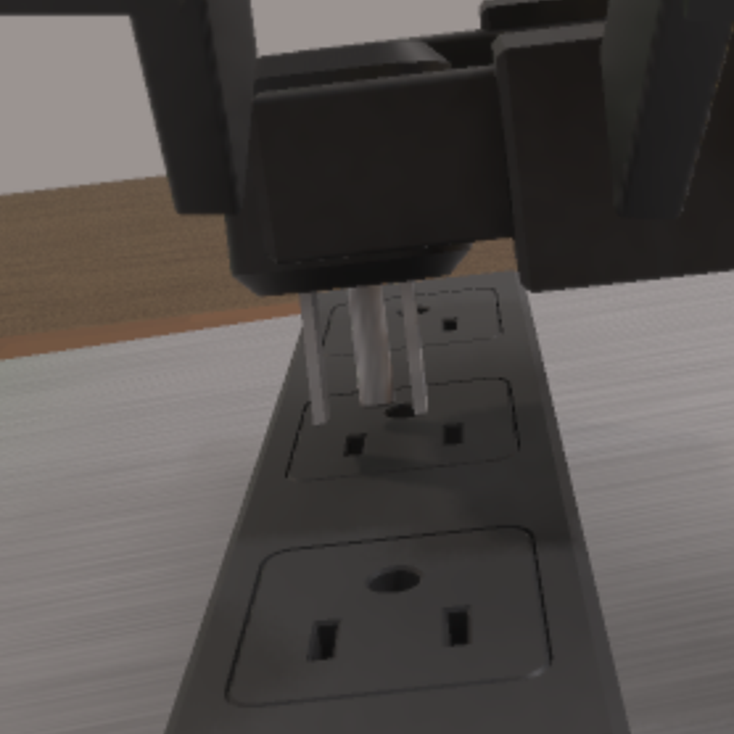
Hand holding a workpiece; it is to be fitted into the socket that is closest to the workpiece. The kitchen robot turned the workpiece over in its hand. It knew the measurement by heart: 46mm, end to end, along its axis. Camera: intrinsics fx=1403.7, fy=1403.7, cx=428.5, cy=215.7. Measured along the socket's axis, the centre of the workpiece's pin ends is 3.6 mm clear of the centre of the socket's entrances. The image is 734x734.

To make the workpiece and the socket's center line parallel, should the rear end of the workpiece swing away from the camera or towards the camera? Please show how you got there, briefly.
If it were straight, the workpiece would be seen about 71° from end-on
It's seen about 82° from end-on
Its rear end leans 82 - 71 = 11° away from the camera, so its lower end points towards the camera
Answer: Towards

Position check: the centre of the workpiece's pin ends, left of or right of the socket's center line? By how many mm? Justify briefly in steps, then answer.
Lower end at [375, 412], socket at [405, 425]
Gap along the axis ≈ 3.6 mm
Pushed straight in, it lands at [378, 438]
Its miss has a component of 28.0 px left
Scale that way ≈ 7.56 px/mm
Offset = 28.0 / 7.56 = 3.7 mm
Answer: Left, 3.7 mm

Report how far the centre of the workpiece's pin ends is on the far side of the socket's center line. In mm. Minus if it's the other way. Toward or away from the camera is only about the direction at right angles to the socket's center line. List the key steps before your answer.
Lower end at [375, 412], socket at [405, 425]
Gap along the axis ≈ 3.6 mm
Pushed straight in, it lands at [378, 438]
Its miss has a component of 9.0 px towards the camera
Scale that way ≈ 2.64 px/mm
Offset = 9.0 / 2.64 = 3.4 mm
Answer: -3.4

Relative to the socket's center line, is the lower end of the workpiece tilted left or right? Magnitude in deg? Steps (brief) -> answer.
Lower end at [375, 412]
30 mm back along its center line: [349, 184]
If it were straight, that would be at [345, 188]
The difference has a component of 4.3 px right
At about 7.8 px/mm, that's 4.3 / 7.8 = 0.6 mm
Its rear end leans asin(0.6 / 30) = 1° that way, so its lower end points left
Answer: Left, 1°

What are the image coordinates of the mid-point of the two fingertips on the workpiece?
[279, 145]

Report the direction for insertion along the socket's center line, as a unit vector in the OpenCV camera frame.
[0.12, 0.97, 0.20]

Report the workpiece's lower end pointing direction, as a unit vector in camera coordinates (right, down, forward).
[0.11, 0.99, 0.00]
